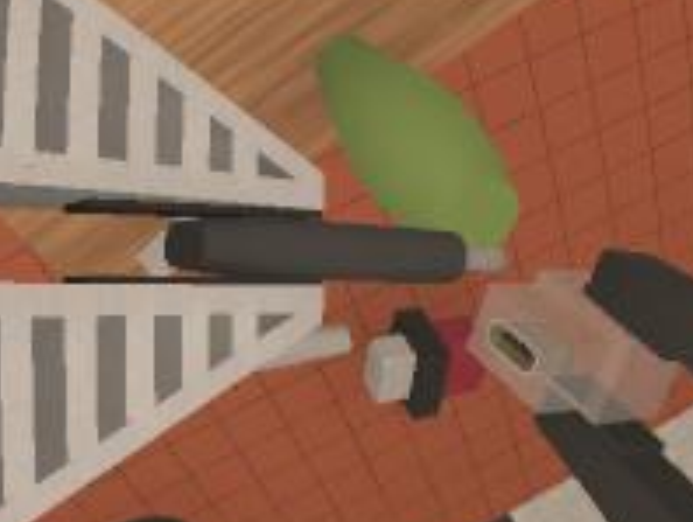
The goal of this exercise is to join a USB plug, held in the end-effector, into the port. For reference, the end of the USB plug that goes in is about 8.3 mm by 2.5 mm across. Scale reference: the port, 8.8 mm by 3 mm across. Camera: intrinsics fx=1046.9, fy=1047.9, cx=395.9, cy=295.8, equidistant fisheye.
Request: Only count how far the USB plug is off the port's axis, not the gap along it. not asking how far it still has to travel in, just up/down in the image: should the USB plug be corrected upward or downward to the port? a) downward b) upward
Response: a
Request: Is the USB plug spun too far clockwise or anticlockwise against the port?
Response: anticlockwise
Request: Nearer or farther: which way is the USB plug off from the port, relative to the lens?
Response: Nearer
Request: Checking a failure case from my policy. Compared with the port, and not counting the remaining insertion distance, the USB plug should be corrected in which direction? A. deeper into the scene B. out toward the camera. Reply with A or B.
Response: A
